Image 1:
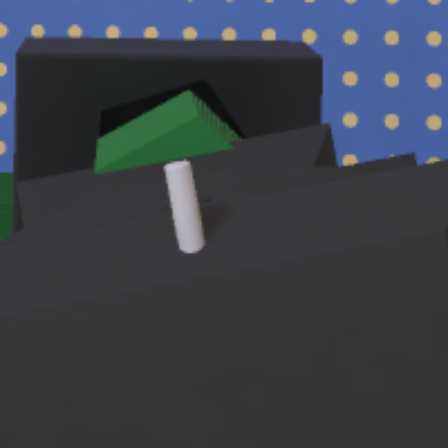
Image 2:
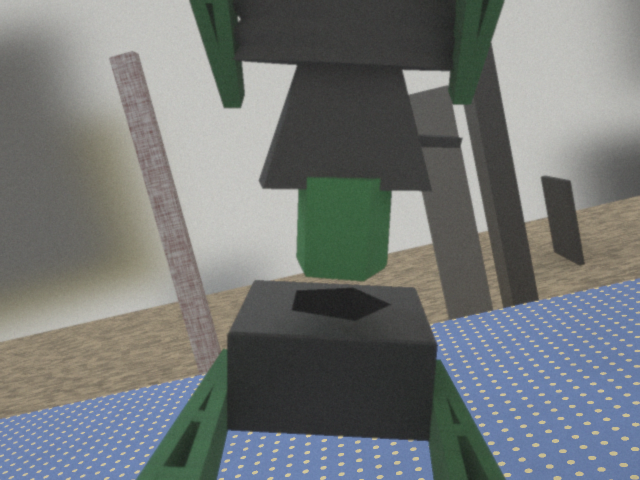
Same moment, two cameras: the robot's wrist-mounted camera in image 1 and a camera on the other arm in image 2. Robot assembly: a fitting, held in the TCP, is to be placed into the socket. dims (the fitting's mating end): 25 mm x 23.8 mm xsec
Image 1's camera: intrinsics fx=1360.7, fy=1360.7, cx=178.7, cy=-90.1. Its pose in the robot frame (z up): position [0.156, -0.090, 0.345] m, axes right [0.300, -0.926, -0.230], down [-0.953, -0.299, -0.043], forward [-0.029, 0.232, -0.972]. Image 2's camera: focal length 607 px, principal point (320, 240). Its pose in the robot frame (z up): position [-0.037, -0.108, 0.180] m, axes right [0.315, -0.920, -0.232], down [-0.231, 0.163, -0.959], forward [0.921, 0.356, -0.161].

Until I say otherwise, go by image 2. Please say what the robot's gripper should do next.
Roll the fitting 12° clockwise, as seen from its back end. Then slide it straight in.
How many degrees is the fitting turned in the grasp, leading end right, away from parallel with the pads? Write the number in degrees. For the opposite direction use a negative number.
-3
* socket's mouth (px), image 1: (174, 166)
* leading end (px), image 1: (177, 175)
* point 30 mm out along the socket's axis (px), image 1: (183, 211)
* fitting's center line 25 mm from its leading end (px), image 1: (184, 214)
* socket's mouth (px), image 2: (337, 301)
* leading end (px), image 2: (339, 268)
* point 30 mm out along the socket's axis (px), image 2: (342, 191)
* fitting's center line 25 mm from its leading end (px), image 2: (343, 175)
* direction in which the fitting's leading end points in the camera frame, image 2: [-0.04, 0.97, 0.22]
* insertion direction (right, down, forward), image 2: [-0.04, 0.97, 0.22]
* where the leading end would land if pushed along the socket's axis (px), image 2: (337, 301)
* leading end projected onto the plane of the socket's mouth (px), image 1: (175, 163)
